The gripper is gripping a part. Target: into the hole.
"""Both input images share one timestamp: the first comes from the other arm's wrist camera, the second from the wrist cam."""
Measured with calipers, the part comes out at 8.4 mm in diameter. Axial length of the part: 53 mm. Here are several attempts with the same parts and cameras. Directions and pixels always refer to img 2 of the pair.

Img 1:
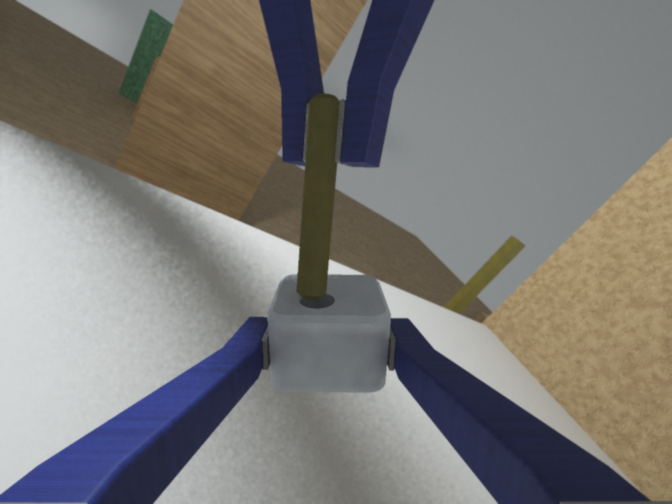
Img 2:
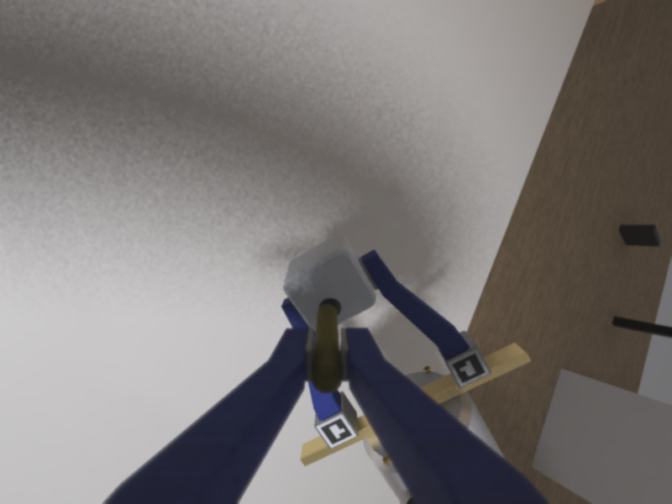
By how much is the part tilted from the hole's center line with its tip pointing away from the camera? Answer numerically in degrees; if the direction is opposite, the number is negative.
10.0
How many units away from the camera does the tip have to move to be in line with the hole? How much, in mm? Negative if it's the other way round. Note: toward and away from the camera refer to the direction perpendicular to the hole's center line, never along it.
-1
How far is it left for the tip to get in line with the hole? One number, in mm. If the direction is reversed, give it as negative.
-1
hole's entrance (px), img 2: (330, 308)
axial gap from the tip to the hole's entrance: 1 mm

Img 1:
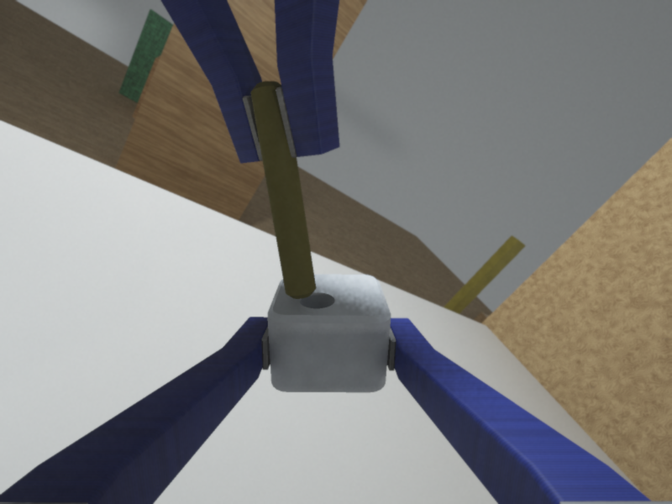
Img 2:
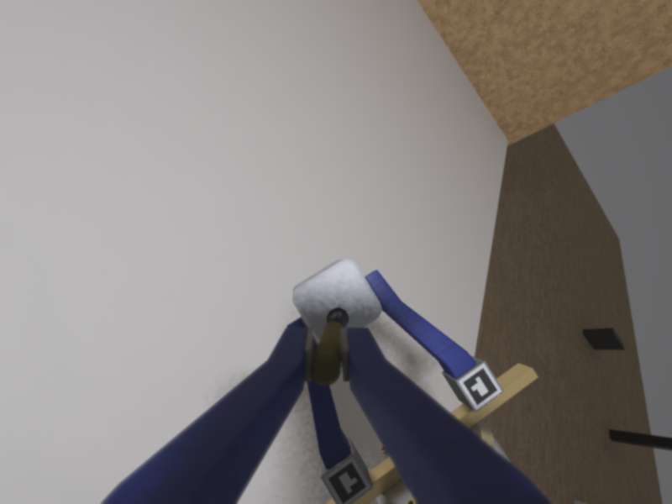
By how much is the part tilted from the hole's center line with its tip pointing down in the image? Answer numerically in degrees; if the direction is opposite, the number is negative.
0.4
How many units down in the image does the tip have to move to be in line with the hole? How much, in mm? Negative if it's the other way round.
-4
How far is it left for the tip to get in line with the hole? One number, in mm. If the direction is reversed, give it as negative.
-2
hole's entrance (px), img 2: (337, 318)
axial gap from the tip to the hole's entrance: 3 mm

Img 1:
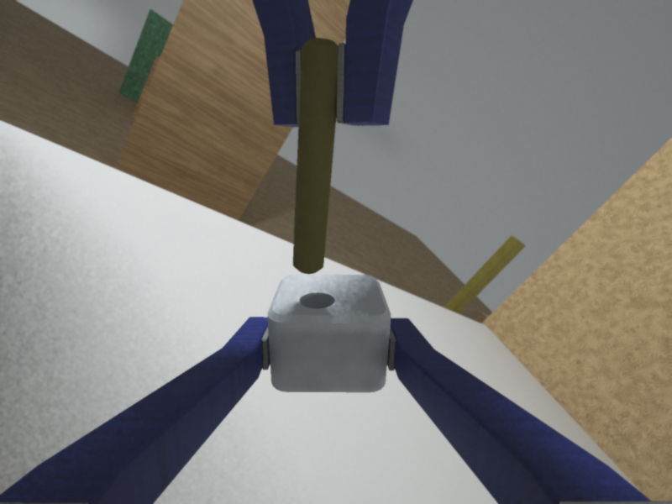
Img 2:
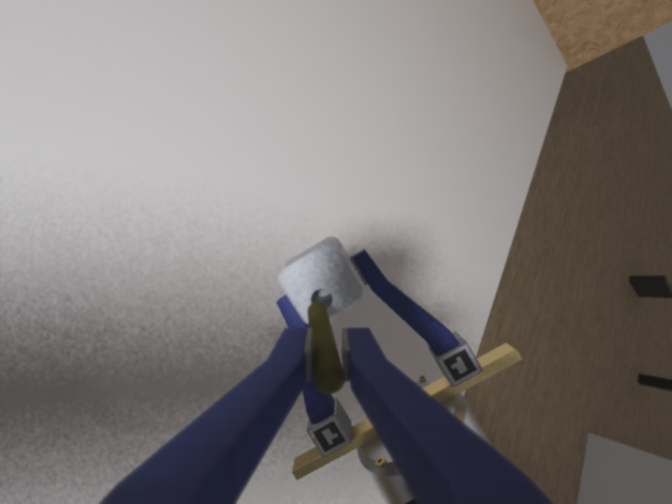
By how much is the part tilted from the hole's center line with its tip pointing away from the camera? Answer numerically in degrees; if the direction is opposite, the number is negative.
-1.2
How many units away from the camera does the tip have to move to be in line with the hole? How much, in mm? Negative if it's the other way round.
-2
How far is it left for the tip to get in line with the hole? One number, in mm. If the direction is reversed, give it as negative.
-2
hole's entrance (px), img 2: (321, 299)
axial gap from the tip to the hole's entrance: 9 mm

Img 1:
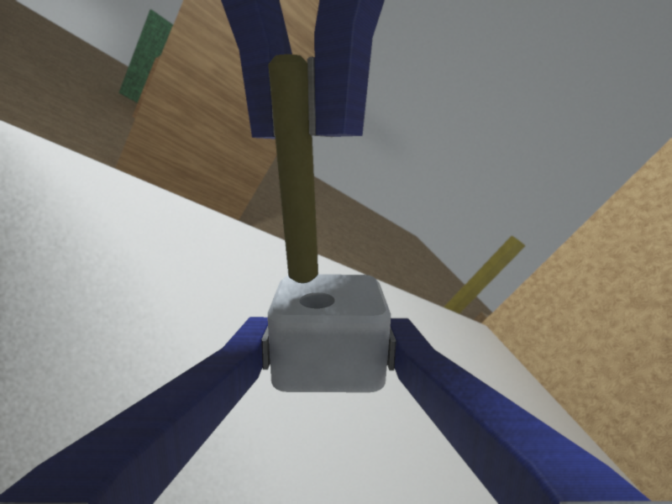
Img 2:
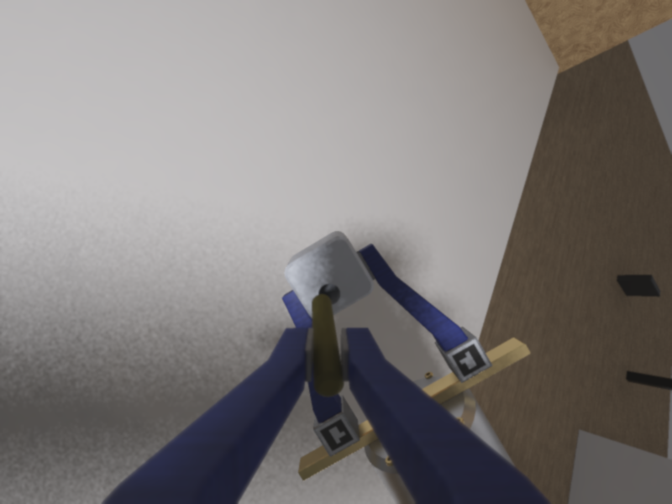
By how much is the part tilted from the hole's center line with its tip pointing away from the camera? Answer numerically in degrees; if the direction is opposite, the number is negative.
-7.6
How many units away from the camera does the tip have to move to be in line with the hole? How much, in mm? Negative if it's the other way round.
-1
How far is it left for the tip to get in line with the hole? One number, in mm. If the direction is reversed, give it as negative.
-4
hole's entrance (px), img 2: (329, 294)
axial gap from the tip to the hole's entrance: 6 mm

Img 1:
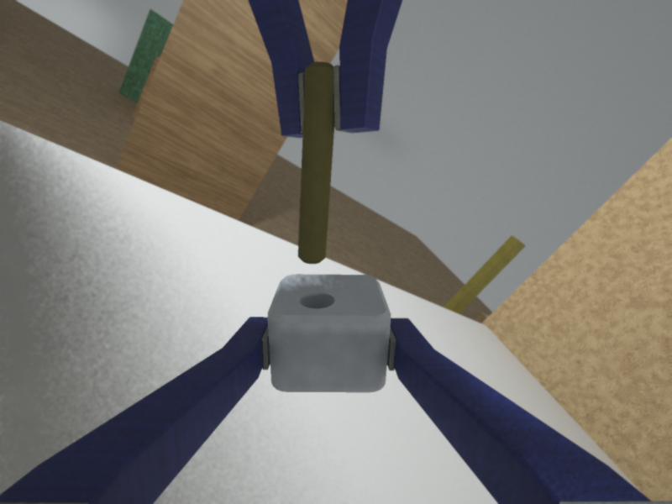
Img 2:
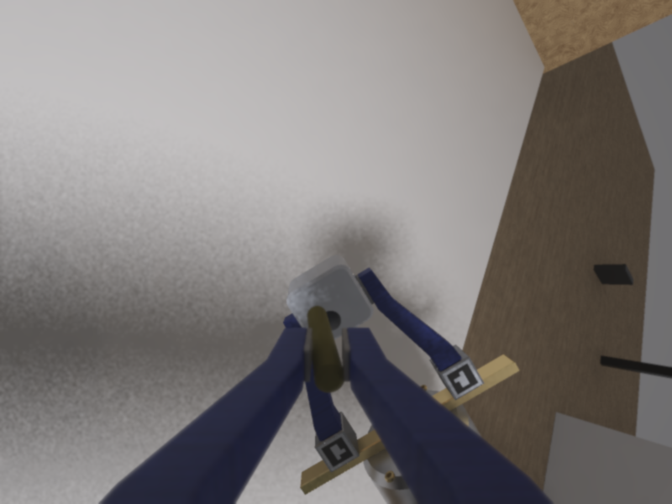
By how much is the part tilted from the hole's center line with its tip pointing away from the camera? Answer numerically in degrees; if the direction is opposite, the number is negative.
2.5
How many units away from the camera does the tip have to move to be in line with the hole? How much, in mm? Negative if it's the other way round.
8
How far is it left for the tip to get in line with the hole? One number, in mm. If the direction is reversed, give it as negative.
-6
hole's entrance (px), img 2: (330, 320)
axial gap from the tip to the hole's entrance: 8 mm

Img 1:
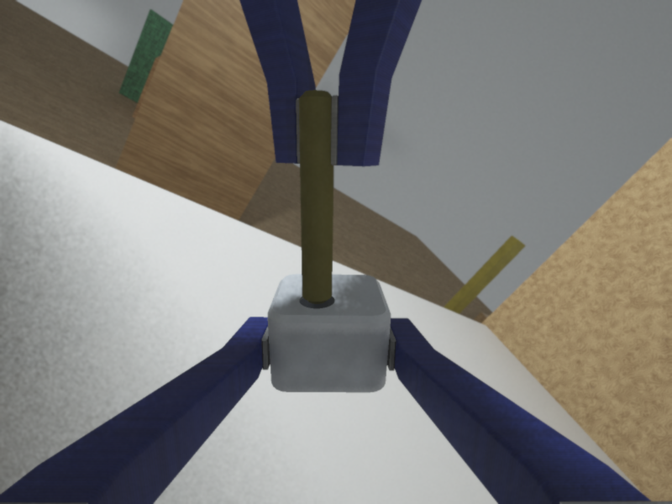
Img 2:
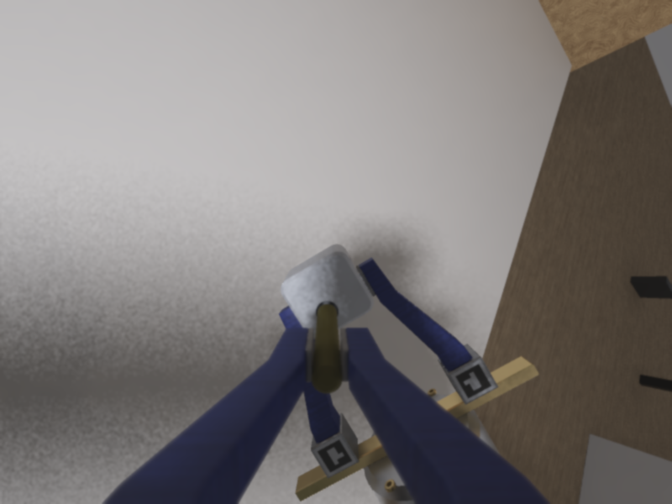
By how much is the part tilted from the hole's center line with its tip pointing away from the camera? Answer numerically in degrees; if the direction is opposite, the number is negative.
0.0
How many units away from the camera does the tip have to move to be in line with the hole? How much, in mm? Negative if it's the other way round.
0
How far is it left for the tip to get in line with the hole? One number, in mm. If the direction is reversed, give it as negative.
0
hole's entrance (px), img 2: (327, 311)
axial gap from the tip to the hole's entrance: 0 mm
